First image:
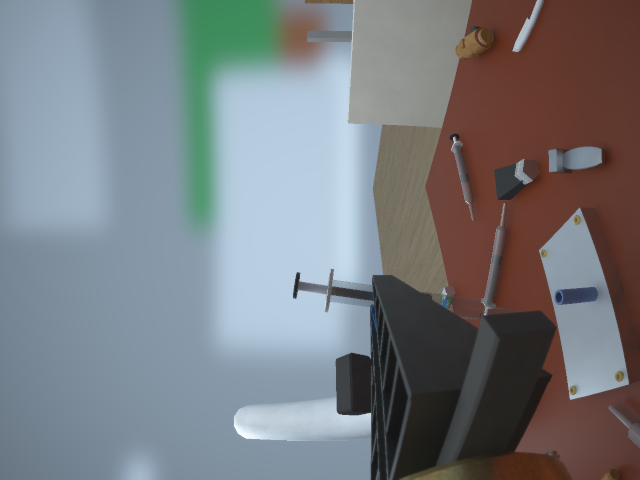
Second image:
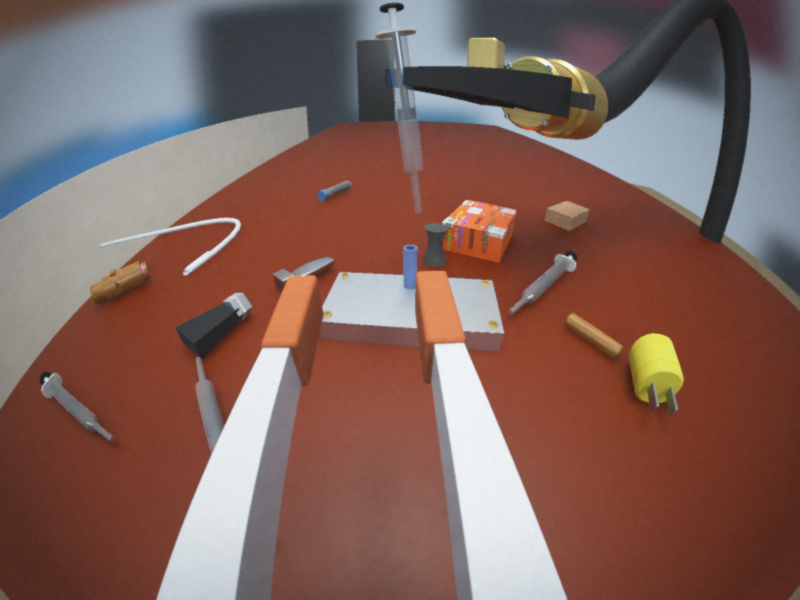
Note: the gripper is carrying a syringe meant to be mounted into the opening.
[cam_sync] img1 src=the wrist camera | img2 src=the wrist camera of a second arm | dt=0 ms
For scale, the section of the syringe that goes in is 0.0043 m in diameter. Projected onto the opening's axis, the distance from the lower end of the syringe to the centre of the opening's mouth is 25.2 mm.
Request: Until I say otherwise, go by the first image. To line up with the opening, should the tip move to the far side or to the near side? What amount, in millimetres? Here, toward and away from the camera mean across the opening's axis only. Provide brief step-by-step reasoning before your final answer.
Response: The first image: tip at (517, 313), opening at (558, 297)
The second image: tip at (418, 212), opening at (410, 247)
Let g be the gap along the axis, d the offset away from the first image's camera, and s the offset downward in the first image
s ≈ 6.3 mm
In the first image it looks 22.6 mm out along the axis: 0.79 g + 0.62 d - 0.01 s = 22.6
In the second image it looks 19.6 mm out along the axis: 0.9 g - 0.41 d - 0.17 s = 19.6
Solving: g = 25.1 mm, d = 4.6 mm
Answer: Near side, 4.6 mm

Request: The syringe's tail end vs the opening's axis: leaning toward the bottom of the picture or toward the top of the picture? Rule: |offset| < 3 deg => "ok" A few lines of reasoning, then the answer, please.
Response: Tip at (517, 313)
50 mm back along its center line: (429, 303)
If it were straight, that would be at (428, 318)
The difference has a component of 15.1 px toward the top of the picture
At about 2.1 px/mm, that's 15.1 / 2.1 = 7.2 mm
Its tail end leans asin(7.2 / 50) = 8° that way, so its tip points toward the bottom of the picture
Answer: Up
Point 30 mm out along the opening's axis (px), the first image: (513, 300)
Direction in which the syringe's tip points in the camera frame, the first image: [0.99, 0.15, 0.00]
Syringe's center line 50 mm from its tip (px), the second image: (407, 120)
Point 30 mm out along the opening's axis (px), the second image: (410, 200)
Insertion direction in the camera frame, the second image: [0.00, 0.81, 0.58]
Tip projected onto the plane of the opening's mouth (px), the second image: (417, 252)
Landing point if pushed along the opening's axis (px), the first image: (554, 309)

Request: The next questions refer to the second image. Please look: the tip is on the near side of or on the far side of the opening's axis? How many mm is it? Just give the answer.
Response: Near side, 6.6 mm

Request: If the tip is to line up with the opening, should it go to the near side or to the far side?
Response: Far side

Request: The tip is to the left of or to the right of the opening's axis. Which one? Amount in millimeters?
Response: Right, 4.2 mm
